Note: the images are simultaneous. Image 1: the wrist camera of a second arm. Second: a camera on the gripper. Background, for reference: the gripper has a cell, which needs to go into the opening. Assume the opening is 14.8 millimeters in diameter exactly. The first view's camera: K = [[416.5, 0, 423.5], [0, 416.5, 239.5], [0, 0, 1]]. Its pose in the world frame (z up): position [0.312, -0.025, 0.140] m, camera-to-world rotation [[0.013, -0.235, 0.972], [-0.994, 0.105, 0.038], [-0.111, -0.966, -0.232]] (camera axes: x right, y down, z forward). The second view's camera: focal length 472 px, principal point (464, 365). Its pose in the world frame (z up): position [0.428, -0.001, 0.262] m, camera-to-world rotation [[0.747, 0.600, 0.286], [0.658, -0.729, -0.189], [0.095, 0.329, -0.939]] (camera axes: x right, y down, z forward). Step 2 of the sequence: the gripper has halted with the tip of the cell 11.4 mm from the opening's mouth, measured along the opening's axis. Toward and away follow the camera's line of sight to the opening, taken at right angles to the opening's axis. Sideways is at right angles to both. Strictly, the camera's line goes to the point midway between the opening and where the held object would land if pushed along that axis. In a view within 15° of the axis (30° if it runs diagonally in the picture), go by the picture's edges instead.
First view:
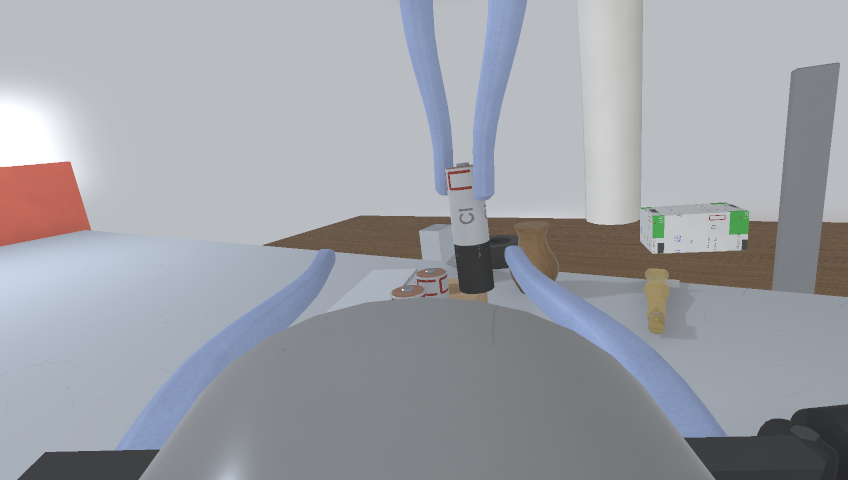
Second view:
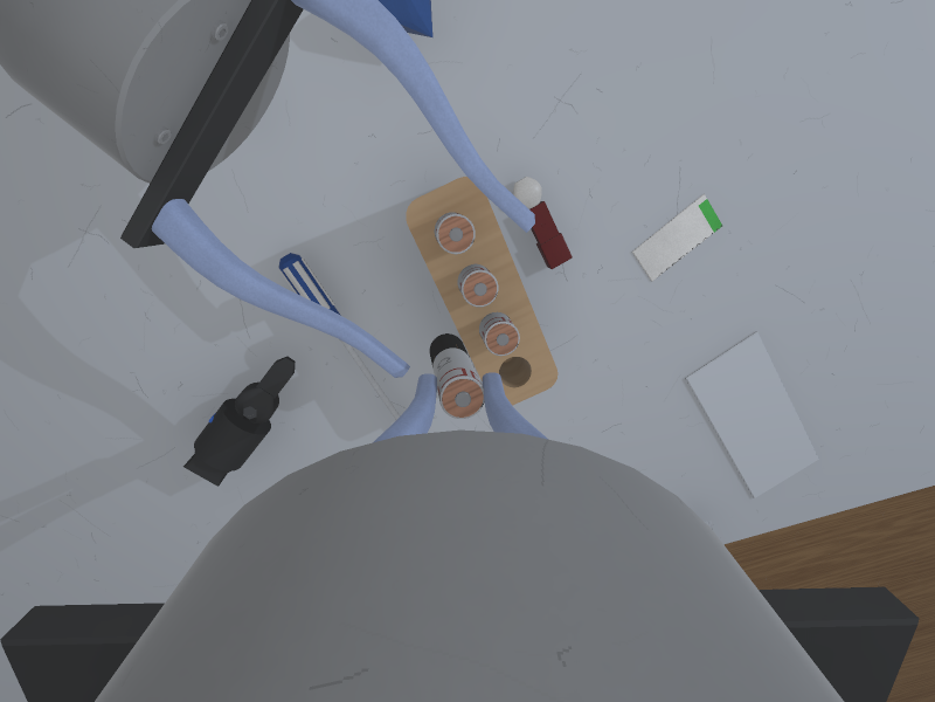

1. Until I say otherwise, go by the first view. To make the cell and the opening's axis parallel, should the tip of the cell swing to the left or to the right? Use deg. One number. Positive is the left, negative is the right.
1

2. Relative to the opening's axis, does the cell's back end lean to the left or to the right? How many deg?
1° left
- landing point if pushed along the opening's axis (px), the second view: (445, 342)
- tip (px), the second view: (446, 350)
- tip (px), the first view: (476, 288)
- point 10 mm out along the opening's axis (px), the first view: (450, 269)
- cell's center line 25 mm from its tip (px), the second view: (453, 371)
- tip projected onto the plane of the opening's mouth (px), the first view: (479, 314)

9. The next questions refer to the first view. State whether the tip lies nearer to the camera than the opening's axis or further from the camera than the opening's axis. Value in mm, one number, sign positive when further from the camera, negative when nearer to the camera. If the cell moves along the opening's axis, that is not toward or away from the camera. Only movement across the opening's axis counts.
-32.7

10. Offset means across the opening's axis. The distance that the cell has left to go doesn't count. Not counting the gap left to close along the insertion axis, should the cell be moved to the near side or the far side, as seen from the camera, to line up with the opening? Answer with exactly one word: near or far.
far
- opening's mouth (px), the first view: (452, 288)
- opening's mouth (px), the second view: (515, 372)
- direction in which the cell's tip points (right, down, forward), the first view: [0.13, 0.97, 0.20]
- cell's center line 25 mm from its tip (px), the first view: (470, 229)

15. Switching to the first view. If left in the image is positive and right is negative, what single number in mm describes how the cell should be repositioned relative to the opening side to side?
+11.0 mm

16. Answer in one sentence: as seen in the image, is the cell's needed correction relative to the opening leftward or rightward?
Its needed correction is leftward.

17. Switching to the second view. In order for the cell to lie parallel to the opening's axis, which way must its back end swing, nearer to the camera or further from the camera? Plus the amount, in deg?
1° nearer

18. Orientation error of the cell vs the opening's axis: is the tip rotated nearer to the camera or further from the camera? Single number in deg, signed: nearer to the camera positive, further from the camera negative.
1

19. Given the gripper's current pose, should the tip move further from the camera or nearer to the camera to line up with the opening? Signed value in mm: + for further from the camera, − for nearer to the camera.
25.3

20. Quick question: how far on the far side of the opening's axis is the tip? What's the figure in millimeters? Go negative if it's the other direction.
-25.3
